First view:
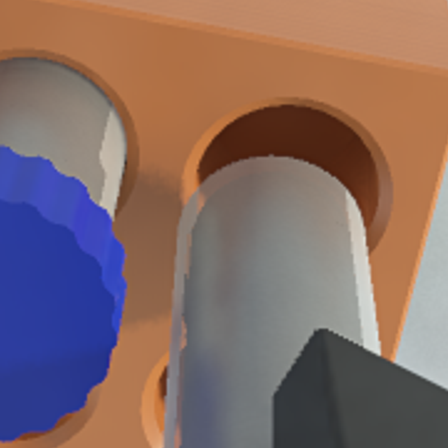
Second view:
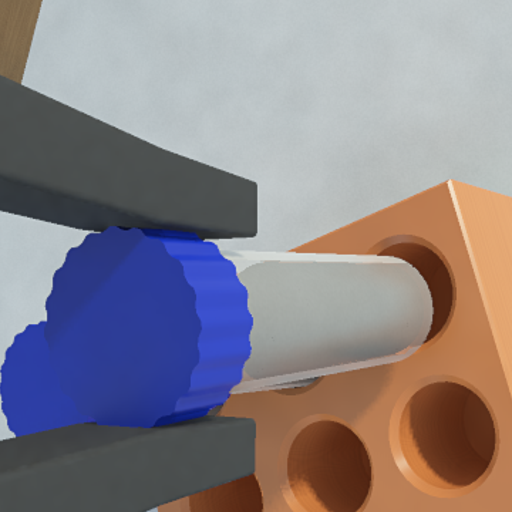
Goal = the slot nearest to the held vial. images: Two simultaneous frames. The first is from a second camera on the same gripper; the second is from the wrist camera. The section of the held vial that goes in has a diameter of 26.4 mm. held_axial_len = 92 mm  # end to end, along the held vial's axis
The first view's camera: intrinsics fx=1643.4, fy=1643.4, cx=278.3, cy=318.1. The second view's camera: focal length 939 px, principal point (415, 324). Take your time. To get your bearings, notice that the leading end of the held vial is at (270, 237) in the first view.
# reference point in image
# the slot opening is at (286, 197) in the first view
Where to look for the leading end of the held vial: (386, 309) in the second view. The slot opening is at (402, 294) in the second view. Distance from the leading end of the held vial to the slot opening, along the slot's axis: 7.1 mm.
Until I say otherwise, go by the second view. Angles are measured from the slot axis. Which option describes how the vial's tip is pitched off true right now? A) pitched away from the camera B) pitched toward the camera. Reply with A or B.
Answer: A

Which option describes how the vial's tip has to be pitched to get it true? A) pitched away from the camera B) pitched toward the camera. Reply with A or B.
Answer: B

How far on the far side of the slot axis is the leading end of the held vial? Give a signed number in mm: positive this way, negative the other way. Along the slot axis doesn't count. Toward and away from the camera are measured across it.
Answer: 0.4

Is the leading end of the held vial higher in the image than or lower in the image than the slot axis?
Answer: Lower

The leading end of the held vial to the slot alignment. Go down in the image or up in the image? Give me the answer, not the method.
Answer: Up

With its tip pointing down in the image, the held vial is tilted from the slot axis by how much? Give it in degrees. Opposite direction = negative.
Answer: -2

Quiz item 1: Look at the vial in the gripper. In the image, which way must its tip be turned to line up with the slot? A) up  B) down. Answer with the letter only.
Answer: B

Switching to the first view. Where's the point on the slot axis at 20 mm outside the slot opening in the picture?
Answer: (288, 258)

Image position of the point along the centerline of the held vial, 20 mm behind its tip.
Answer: (273, 310)

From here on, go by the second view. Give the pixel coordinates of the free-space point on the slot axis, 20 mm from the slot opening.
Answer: (360, 292)

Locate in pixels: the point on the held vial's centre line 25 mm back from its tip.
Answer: (334, 313)

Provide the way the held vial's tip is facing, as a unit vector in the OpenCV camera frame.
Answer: [0.44, -0.05, 0.90]

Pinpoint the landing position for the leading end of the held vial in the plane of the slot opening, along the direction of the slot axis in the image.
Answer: (400, 309)

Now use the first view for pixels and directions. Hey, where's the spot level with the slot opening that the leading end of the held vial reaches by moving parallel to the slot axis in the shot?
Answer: (270, 216)
